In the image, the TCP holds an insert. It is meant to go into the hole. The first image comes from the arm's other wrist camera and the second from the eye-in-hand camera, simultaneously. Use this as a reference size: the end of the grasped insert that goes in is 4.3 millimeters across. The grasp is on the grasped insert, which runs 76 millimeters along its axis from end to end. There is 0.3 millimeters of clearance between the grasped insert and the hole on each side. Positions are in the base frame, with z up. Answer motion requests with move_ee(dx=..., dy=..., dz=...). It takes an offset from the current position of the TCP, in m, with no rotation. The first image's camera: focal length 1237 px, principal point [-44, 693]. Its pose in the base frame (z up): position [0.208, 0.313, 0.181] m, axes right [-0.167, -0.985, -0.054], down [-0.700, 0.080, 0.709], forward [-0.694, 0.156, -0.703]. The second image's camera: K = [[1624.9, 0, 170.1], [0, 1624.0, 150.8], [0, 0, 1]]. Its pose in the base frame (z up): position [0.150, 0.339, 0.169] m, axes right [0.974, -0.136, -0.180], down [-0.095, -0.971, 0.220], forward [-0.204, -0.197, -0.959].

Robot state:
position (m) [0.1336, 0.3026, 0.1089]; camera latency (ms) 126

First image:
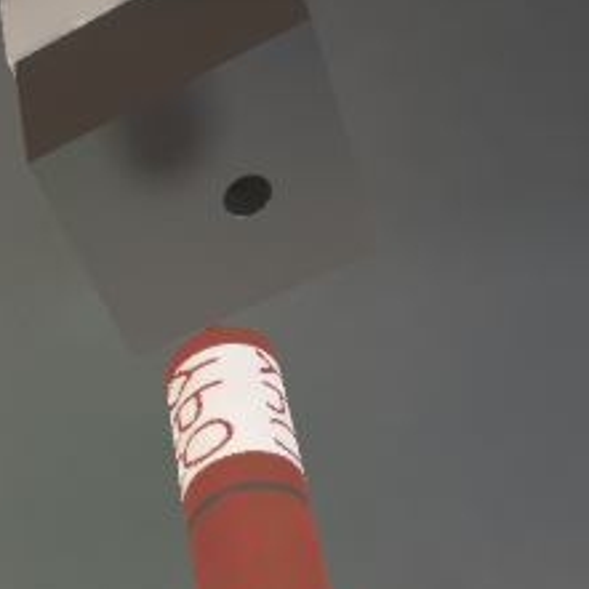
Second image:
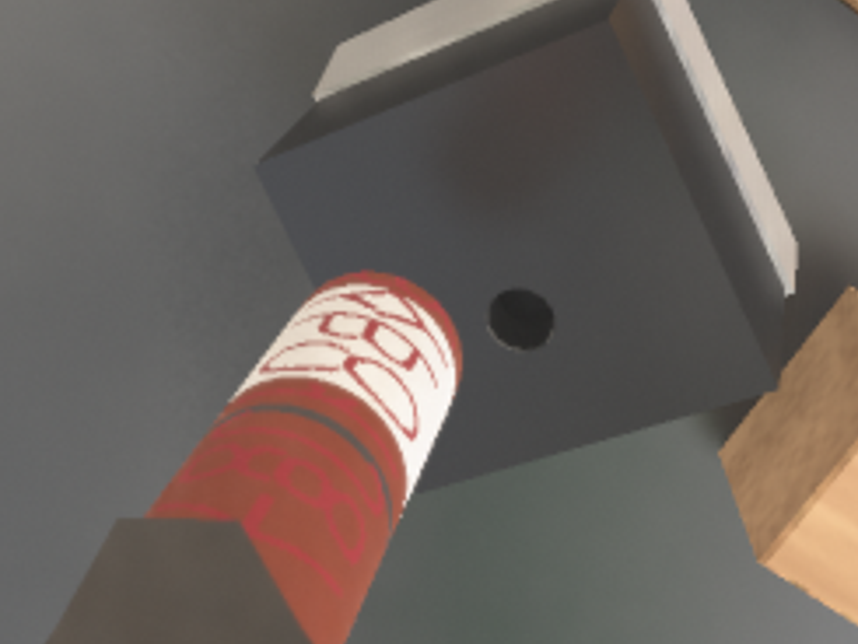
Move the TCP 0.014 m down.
move_ee(dx=0.0000, dy=0.0000, dz=-0.0140)

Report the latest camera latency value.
126 ms

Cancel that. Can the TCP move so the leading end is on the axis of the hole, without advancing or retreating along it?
move_ee(dx=0.0055, dy=-0.0059, dz=0.0007)
